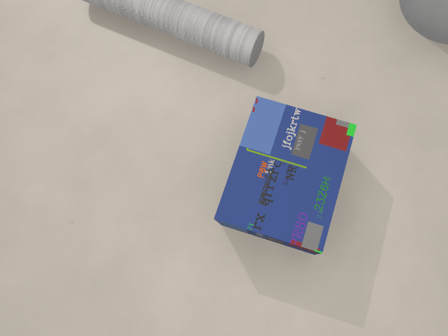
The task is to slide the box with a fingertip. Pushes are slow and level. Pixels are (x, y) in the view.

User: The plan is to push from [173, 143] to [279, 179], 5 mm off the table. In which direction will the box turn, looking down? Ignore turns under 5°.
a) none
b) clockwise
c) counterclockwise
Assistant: a
